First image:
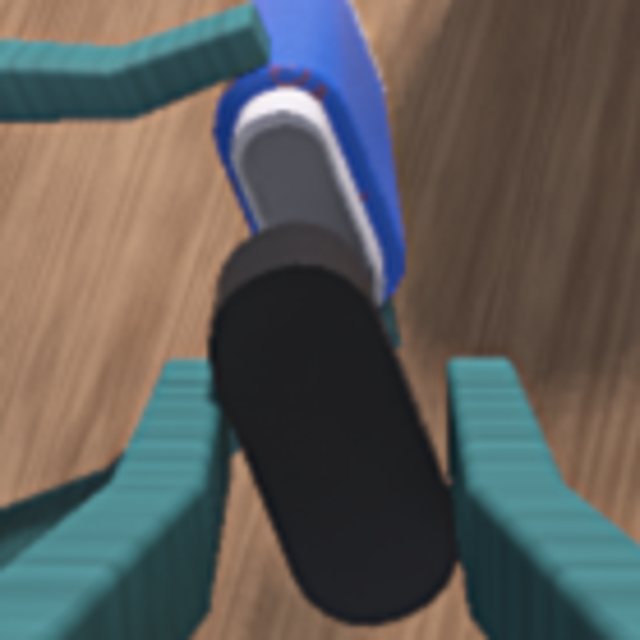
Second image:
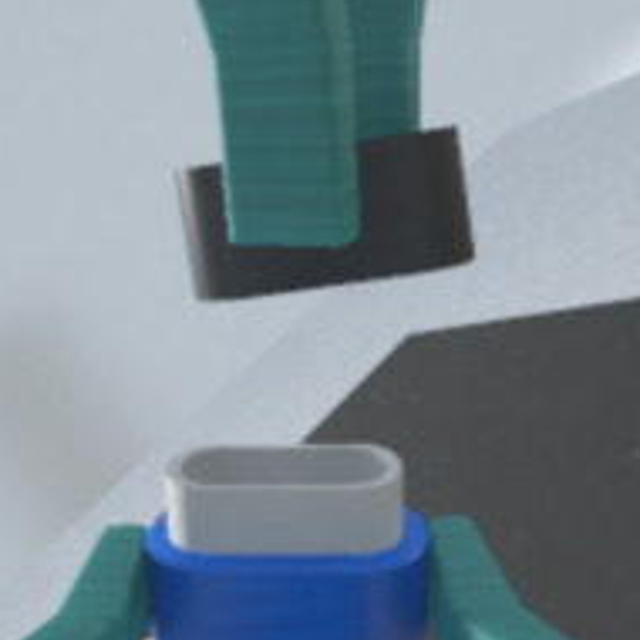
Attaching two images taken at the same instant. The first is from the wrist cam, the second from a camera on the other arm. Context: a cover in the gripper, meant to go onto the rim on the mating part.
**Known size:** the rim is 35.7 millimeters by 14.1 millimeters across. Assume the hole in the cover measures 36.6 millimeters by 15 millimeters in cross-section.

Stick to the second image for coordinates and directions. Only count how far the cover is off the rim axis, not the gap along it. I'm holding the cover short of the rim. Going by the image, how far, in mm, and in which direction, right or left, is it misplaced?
8 mm, right
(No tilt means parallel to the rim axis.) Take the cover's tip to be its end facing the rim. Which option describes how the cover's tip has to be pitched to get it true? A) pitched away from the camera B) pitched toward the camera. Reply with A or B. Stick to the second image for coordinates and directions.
A
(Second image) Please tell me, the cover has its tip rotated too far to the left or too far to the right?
Too far to the right.
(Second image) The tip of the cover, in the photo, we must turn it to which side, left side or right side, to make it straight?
left
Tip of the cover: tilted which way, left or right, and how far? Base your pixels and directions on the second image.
7° to the right
